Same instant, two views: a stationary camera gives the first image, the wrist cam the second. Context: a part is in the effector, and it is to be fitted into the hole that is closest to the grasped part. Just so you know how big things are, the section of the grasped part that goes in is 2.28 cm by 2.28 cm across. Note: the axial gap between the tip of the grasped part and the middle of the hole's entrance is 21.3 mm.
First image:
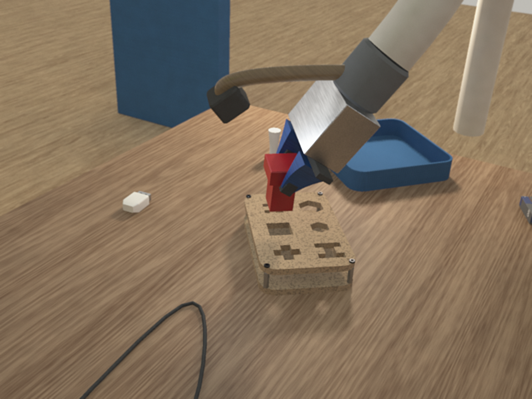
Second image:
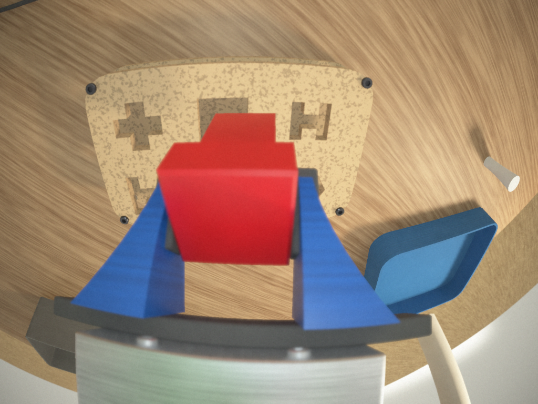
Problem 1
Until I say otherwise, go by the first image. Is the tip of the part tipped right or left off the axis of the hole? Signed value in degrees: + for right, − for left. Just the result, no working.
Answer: -3
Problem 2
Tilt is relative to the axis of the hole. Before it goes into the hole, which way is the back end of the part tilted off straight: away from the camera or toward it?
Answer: The back end is tilted 8° toward the camera.
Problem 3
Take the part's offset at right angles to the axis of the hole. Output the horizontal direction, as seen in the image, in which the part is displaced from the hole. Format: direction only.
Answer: left
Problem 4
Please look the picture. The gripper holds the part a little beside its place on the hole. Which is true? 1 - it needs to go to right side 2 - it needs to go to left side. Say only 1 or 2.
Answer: 1
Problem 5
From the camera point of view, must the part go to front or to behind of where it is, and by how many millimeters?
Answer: To front, 9.7 mm
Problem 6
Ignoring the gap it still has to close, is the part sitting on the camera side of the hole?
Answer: No
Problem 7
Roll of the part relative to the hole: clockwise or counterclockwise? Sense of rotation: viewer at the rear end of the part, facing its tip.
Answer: Counterclockwise
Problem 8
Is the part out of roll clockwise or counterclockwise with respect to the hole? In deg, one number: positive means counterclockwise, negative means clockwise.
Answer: 2
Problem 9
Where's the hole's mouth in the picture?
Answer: [279, 228]
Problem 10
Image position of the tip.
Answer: [278, 205]
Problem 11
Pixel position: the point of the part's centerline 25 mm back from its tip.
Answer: [281, 184]
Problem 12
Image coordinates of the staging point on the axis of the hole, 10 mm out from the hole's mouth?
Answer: [280, 220]
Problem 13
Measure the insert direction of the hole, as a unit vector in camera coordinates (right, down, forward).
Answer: [-0.04, 0.88, 0.48]
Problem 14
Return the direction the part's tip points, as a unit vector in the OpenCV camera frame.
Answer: [-0.09, 0.80, 0.59]
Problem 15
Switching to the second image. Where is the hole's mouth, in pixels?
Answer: [222, 121]
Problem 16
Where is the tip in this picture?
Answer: [246, 138]
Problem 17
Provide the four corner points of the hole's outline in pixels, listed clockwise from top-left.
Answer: [196, 98], [248, 97], [247, 143], [199, 145]
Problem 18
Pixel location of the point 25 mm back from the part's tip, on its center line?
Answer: [239, 171]
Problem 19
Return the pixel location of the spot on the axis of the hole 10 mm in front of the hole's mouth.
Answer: [222, 129]
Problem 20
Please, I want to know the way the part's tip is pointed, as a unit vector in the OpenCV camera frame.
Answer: [0.02, -0.62, 0.79]
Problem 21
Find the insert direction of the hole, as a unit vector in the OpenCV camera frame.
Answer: [-0.13, -0.59, 0.80]
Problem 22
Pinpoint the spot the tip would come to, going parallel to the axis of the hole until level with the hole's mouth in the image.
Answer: [244, 120]
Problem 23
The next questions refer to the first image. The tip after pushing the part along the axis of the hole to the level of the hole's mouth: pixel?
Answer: [277, 223]
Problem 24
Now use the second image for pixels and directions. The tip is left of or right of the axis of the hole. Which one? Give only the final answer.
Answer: Right
